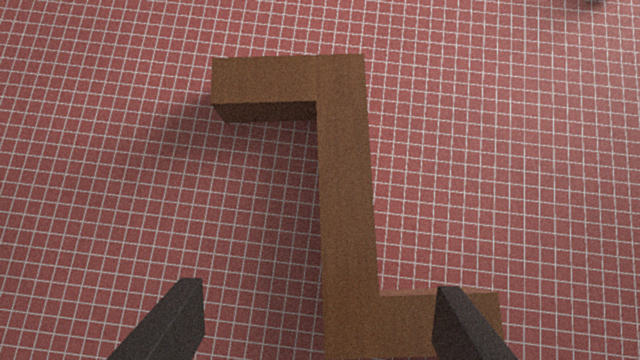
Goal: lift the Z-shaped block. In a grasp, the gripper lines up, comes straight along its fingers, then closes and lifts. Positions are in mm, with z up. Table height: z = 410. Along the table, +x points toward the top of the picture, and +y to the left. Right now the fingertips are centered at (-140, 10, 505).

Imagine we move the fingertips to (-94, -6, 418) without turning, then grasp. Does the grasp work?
Yes.

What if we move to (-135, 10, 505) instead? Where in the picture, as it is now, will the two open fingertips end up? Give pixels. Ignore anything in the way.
(205, 287) and (432, 294)

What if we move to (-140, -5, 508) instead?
(259, 308) and (496, 316)
